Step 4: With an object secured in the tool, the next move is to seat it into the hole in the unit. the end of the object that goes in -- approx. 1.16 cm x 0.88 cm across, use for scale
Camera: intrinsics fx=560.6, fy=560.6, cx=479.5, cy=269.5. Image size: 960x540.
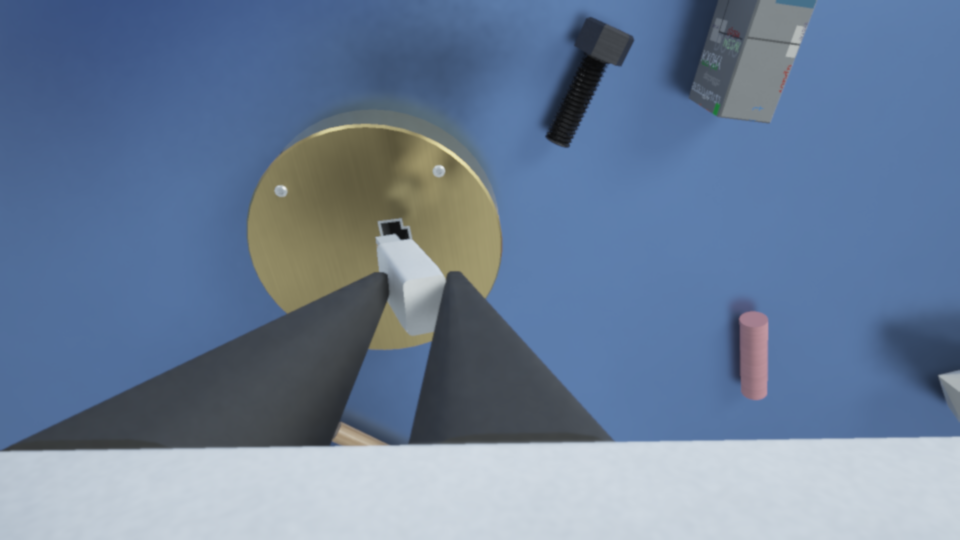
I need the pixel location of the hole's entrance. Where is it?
(393, 236)

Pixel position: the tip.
(387, 252)

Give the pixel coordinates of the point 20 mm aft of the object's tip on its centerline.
(401, 271)

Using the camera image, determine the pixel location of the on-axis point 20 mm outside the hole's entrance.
(387, 263)

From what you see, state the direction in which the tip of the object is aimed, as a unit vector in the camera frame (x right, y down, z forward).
[-0.36, -0.32, 0.87]

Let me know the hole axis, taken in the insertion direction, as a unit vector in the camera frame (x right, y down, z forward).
[-0.04, -0.50, 0.87]

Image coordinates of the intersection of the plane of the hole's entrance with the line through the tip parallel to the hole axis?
(391, 230)

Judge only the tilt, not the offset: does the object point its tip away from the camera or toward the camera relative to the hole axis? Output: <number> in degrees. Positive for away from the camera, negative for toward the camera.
14

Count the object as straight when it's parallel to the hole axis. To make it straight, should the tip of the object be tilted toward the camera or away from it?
The tip should be tilted 14° toward the camera.

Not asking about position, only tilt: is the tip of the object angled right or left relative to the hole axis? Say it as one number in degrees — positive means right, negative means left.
-16

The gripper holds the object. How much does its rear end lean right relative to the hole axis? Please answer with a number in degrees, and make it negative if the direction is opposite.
16

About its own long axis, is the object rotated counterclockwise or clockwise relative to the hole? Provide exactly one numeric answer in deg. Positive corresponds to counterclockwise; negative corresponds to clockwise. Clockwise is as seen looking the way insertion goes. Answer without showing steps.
-6

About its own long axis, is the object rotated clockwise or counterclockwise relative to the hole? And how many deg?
6 deg clockwise

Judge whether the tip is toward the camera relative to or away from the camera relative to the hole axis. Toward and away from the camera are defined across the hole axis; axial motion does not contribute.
Toward

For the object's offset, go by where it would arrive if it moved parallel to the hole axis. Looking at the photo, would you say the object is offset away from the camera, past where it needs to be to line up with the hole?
No

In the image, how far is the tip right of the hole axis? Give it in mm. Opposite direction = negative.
-1.0

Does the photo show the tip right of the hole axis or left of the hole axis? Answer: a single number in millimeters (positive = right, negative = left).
-1.0
